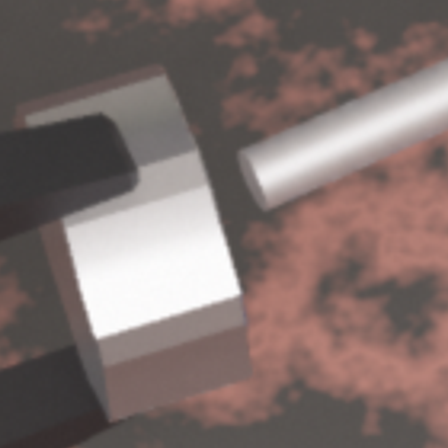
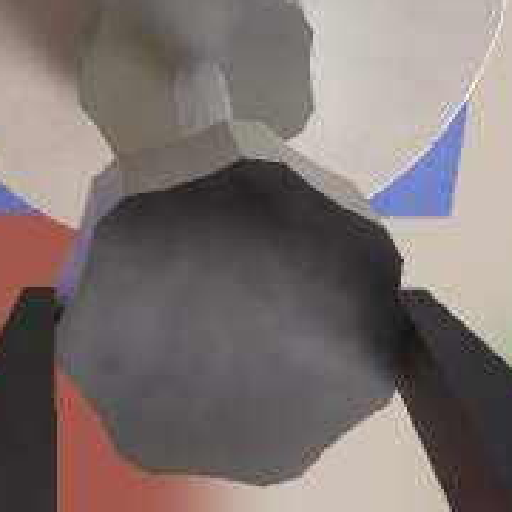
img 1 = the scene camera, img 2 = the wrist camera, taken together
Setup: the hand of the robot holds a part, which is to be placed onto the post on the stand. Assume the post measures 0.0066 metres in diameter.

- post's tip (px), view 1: (252, 180)
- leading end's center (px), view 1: (203, 219)
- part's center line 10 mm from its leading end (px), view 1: (106, 248)
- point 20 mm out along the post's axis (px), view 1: (69, 262)
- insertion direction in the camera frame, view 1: [0.88, -0.39, 0.28]
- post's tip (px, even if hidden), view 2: (236, 251)
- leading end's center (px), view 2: (217, 277)
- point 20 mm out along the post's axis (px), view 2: (258, 351)
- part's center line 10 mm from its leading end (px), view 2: (228, 313)
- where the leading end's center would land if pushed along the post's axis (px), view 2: (212, 251)
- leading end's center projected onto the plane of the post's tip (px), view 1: (254, 196)
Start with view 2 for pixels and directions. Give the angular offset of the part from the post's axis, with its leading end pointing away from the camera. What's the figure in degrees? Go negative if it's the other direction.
8
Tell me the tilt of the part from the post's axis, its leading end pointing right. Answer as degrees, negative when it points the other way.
-2
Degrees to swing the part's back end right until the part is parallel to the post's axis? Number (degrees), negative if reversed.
-2
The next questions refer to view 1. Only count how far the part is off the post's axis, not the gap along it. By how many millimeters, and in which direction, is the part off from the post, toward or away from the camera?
2.1 mm away from the camera
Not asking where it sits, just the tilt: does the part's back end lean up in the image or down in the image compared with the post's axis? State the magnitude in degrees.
up, 7 degrees
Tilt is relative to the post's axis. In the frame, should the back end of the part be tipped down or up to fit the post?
down
